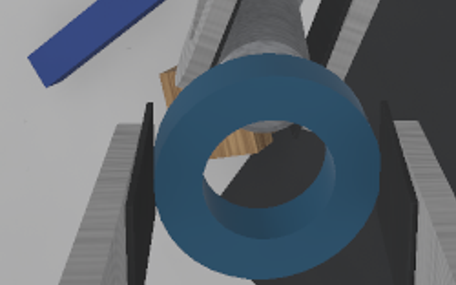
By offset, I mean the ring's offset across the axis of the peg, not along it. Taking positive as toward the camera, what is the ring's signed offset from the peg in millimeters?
-3 mm
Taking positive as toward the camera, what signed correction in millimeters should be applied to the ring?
+3 mm
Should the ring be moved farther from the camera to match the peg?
No
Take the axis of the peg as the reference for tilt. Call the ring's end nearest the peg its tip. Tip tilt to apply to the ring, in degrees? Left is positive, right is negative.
-4°
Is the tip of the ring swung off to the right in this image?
No.
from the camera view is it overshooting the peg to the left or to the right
to the left
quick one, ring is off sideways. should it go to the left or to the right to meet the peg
to the right
